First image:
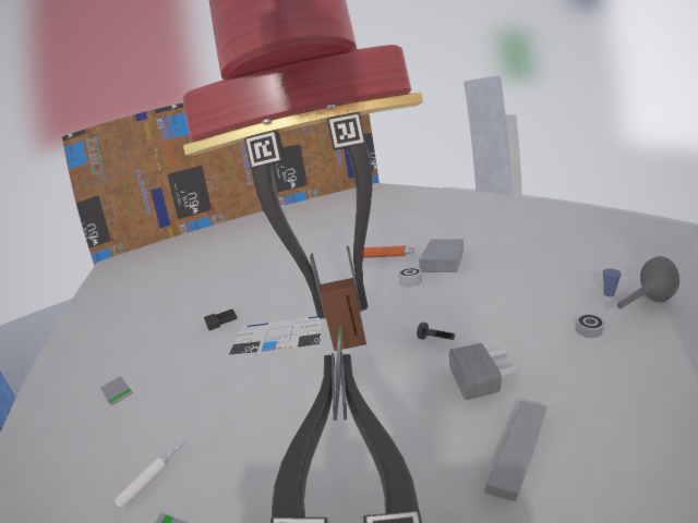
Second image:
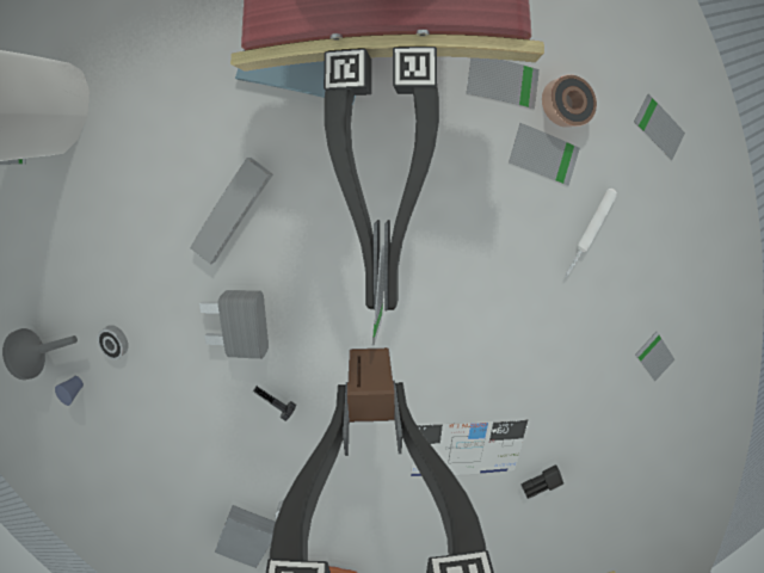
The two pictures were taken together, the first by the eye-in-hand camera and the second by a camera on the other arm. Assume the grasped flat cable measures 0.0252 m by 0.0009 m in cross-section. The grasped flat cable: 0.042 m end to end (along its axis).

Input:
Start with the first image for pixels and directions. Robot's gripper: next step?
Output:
Tilt the grasped flat cable's rear end 5° to the right, pivoting on its tip. Twist it 10° anticlockwise, as seen from its rear end. Move the grasped flat cable 7.7 mm to the right and 10.8 mm nearer to the camera. Then slide it straight in.
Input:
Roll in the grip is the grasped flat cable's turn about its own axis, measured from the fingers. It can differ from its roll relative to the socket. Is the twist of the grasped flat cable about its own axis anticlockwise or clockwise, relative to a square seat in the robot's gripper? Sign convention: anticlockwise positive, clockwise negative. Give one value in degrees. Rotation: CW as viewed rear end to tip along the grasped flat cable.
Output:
0
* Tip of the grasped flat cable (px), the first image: (341, 346)
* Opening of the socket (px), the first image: (352, 316)
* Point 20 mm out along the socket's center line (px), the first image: (354, 332)
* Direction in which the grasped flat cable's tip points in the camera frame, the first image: [0.04, -0.31, 0.95]
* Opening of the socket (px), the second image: (358, 370)
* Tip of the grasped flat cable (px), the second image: (377, 332)
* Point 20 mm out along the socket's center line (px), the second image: (356, 330)
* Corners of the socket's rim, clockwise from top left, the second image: (357, 355), (360, 355), (360, 387), (357, 387)
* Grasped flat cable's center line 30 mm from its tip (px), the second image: (382, 269)
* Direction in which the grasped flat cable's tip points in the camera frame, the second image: [-0.08, 0.94, 0.34]
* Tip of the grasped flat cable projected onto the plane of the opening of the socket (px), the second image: (377, 358)
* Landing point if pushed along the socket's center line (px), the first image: (340, 334)
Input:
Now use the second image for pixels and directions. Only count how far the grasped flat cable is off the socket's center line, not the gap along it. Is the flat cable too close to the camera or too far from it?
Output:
Too far
